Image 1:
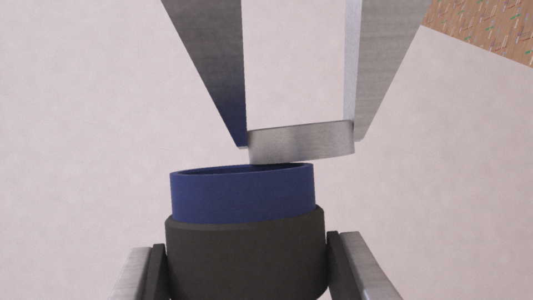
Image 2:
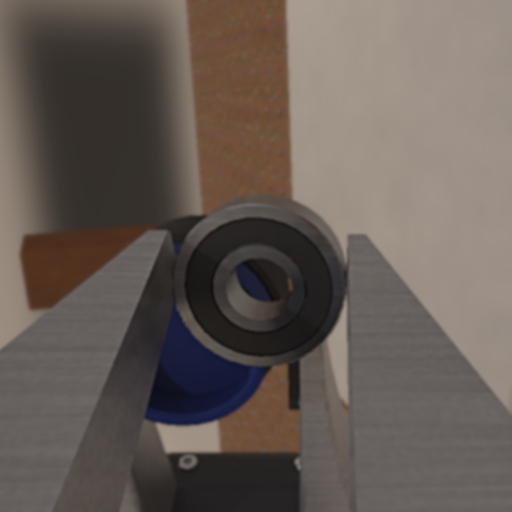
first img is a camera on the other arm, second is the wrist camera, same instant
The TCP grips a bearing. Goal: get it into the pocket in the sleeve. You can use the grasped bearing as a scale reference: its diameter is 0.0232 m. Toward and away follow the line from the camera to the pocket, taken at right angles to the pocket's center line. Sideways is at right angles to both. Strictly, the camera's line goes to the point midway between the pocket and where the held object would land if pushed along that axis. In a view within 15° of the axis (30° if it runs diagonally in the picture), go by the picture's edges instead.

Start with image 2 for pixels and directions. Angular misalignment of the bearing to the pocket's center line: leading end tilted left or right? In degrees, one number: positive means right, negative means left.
2

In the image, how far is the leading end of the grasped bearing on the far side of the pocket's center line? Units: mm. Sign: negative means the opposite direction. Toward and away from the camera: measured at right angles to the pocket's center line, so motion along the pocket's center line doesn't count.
-16.6

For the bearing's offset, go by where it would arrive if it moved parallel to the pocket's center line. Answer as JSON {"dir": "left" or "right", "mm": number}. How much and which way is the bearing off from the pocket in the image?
{"dir": "right", "mm": 7.0}

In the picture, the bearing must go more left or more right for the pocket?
More left
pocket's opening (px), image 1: (241, 168)
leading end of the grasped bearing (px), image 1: (301, 157)
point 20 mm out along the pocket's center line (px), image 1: (235, 64)
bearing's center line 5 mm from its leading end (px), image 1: (299, 135)
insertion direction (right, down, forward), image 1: [0.06, 1.00, 0.03]
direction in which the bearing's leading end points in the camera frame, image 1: [0.11, 0.99, 0.03]
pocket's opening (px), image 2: (177, 346)
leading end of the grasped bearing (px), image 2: (267, 273)
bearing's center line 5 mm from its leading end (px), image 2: (261, 284)
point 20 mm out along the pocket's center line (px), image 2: (137, 414)
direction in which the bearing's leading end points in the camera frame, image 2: [-0.04, -0.32, 0.95]
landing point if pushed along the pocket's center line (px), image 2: (267, 272)
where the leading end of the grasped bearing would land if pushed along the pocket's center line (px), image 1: (302, 160)
